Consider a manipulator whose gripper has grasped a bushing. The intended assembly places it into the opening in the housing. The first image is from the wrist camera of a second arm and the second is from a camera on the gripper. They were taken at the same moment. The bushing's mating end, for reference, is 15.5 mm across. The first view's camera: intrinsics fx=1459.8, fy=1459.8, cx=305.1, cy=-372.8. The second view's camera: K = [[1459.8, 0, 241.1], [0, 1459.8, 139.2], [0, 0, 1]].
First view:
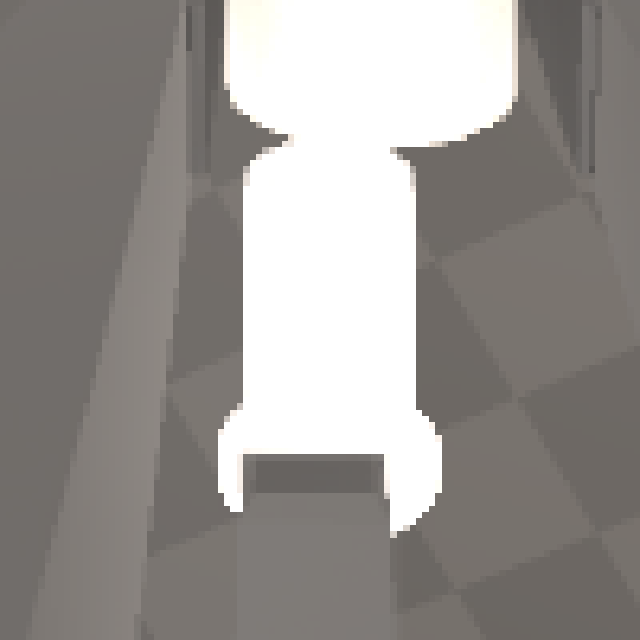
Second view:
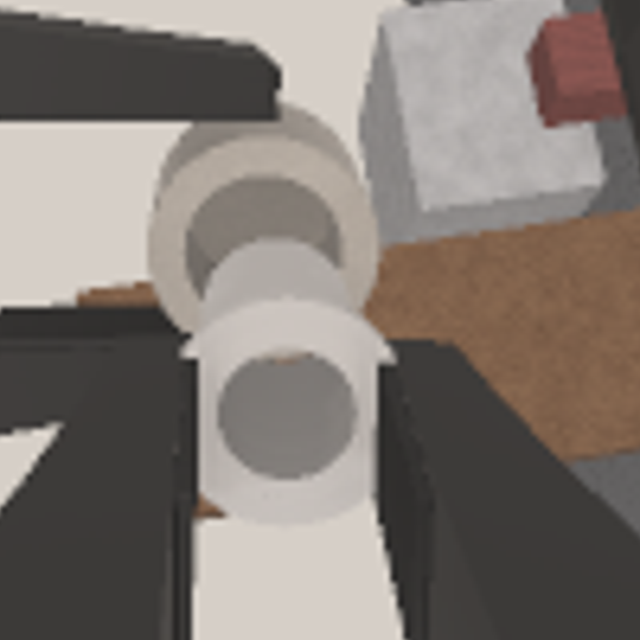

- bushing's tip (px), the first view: (329, 175)
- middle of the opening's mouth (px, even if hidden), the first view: (371, 88)
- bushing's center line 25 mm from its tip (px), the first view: (328, 434)
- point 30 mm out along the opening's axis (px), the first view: (370, 403)
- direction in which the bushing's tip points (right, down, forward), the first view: [0.00, -1.00, -0.08]
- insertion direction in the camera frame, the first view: [0.00, -1.00, -0.09]
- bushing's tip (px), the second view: (276, 309)
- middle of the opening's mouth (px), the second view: (263, 252)
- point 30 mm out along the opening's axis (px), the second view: (272, 345)
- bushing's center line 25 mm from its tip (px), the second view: (285, 400)
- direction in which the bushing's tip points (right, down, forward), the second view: [-0.01, -0.21, 0.98]
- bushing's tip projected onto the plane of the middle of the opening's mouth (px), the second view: (273, 284)
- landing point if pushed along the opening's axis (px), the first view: (330, 83)

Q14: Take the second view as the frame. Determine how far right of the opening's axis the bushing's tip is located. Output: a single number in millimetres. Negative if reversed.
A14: +0.7

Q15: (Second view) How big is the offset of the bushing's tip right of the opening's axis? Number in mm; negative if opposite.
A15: +0.7
